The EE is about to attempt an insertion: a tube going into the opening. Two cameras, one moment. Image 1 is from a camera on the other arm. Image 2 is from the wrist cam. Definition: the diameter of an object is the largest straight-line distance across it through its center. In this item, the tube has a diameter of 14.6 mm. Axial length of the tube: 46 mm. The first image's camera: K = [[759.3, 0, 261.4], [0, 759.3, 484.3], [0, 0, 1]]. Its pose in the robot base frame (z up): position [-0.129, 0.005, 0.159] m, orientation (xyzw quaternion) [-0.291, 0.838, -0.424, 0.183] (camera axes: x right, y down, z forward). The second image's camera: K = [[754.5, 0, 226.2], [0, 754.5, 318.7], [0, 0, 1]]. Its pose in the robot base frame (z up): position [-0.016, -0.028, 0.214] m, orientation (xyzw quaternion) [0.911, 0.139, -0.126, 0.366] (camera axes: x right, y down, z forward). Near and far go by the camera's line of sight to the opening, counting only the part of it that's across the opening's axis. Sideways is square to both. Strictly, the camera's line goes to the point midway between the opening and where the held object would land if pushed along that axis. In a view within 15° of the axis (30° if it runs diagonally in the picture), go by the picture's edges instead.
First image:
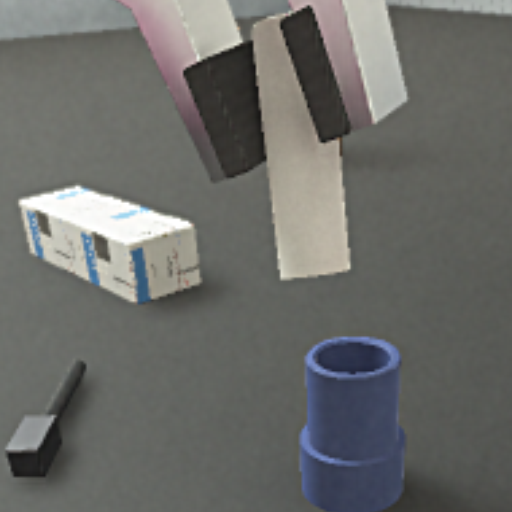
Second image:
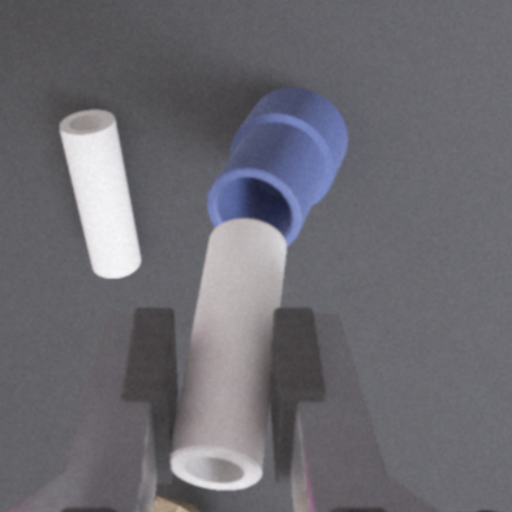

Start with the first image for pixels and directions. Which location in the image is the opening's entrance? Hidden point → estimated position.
(353, 355)
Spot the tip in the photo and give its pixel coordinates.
(315, 273)
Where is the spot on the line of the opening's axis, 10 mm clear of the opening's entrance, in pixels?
(353, 313)
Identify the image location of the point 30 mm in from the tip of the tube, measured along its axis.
(299, 116)
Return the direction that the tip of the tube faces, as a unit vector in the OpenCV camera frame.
[0.13, 0.94, 0.32]
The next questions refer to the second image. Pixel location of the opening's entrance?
(252, 213)
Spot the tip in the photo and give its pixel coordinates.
(247, 245)
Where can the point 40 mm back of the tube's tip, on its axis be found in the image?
(219, 434)
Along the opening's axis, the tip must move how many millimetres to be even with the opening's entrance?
21 mm
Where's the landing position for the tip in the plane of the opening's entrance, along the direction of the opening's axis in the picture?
(278, 189)
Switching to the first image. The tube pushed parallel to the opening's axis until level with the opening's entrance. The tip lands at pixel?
(317, 364)
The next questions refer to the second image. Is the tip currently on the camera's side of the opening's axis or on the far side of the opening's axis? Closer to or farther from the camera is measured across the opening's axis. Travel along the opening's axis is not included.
Camera's side
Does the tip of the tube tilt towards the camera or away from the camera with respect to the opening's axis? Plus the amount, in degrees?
Towards, 7 deg
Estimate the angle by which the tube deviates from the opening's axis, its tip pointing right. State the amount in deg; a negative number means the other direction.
-15
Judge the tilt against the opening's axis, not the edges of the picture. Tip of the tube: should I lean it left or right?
Right.
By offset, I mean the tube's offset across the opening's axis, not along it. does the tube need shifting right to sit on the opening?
no
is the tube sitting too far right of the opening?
yes
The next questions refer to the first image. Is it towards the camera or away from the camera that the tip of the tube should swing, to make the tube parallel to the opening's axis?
Away
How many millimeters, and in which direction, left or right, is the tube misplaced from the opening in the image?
8 mm, left
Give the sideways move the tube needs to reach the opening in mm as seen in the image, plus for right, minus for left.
+8 mm
